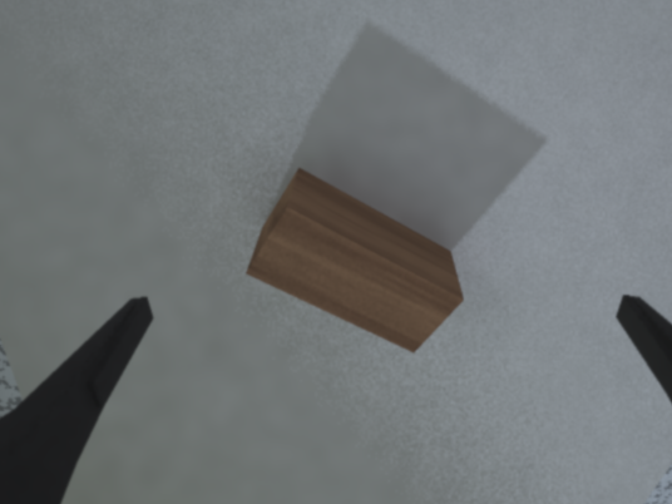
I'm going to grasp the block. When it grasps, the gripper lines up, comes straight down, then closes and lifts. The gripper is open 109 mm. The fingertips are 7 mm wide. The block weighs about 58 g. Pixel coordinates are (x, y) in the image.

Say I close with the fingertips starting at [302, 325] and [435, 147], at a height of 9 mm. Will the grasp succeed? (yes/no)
yes
